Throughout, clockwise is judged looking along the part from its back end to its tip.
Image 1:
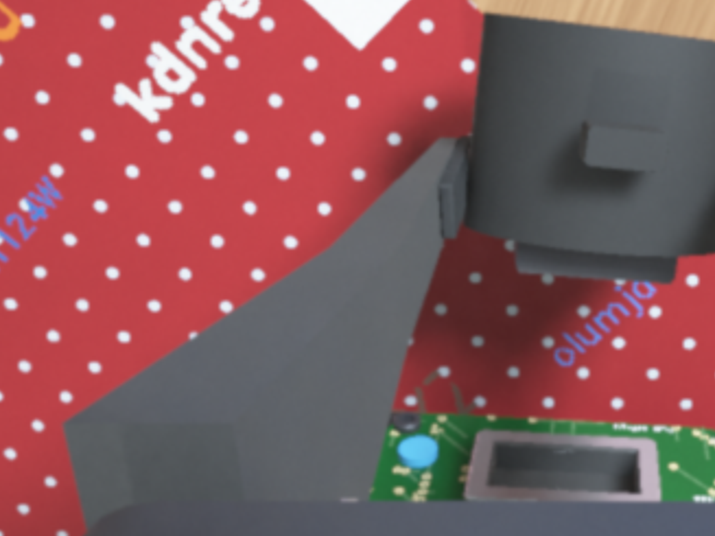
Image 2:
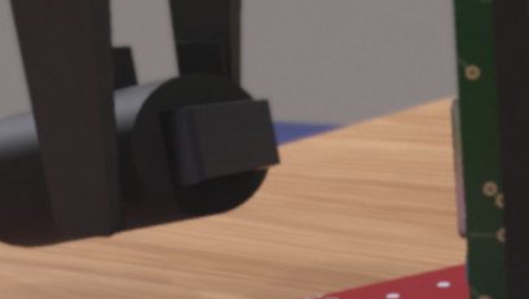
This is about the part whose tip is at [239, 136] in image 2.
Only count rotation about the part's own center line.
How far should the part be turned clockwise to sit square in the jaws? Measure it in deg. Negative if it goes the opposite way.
8
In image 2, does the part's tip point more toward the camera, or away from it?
Toward
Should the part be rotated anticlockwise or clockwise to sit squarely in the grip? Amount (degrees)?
8 deg clockwise
